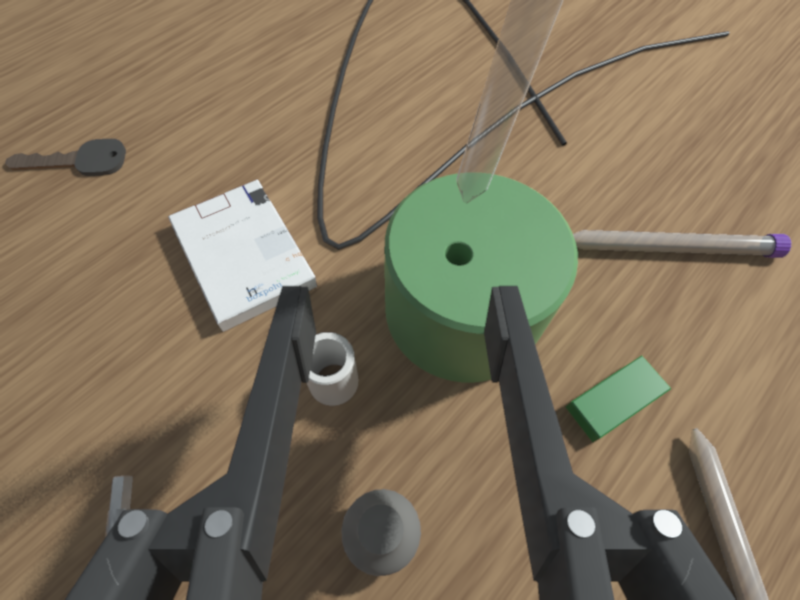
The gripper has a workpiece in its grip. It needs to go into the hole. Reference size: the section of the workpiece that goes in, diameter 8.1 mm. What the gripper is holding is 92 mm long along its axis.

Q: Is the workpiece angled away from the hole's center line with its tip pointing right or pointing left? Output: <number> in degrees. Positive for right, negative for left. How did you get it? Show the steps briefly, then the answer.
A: Tip at (466, 200)
30 mm back along its center line: (498, 109)
If it were straight, that would be at (485, 105)
The difference has a component of 13.1 px right
At about 4.95 px/mm, that's 13.1 / 4.95 = 2.6 mm
Its top leans asin(2.6 / 30) = 5° that way, so its tip points left
Final answer: -5
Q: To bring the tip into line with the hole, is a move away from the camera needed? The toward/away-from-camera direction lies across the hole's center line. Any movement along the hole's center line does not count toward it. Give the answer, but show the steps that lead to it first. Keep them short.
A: Tip at (466, 200), hole at (458, 253)
Gap along the axis ≈ 32.3 mm
Pushed straight in, it lands at (452, 266)
Its miss has a component of 14.0 px towards the camera
Scale that way ≈ 2.66 px/mm
Offset = 14.0 / 2.66 = 5.3 mm
Final answer: yes
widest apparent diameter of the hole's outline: 28 px
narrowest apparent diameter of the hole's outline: 23 px
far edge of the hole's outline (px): (460, 242)
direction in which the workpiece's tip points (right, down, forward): [-0.10, 0.44, 0.89]
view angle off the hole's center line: 34°
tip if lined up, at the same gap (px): (473, 185)
